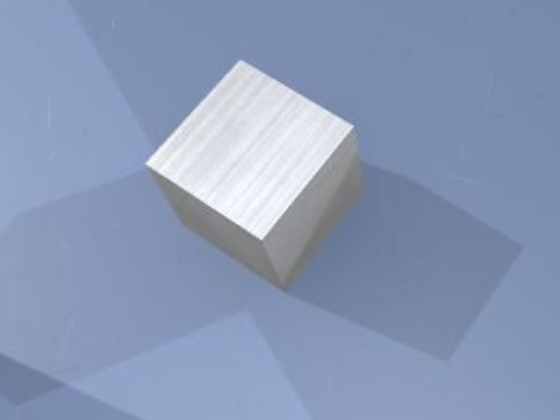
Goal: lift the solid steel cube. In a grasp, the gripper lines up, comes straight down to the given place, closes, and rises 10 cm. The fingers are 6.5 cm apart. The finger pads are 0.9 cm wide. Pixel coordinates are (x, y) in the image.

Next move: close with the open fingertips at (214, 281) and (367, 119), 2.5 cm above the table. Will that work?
Yes.
